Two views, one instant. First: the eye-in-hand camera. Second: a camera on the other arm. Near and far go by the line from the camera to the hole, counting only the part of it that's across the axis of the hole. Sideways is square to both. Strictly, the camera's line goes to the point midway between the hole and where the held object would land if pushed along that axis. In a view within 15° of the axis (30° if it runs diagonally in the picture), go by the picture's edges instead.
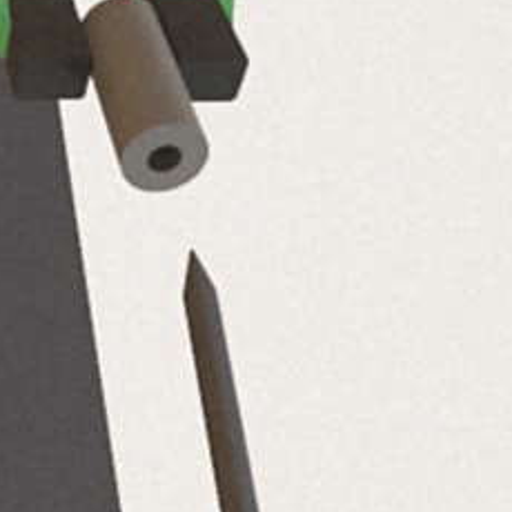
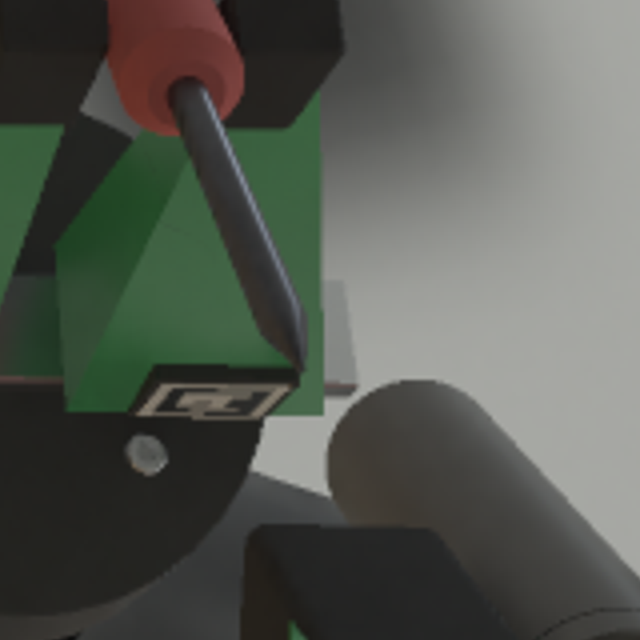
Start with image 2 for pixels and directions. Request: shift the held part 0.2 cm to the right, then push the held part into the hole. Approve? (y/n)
No. Swing the held part's rear end 10° to the left and 13° away from the viewer, pivoting on its tip. Then make that move, and slide it straight in.
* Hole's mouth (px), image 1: (164, 159)
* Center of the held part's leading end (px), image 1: (191, 250)
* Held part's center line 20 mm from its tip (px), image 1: (224, 428)
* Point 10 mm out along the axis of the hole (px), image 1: (185, 215)
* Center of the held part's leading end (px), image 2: (302, 370)
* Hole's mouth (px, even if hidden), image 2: (413, 462)
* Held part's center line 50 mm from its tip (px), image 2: (153, 15)
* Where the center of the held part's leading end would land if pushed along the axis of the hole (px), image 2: (387, 484)
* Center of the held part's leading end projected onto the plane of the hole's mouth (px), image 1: (155, 149)
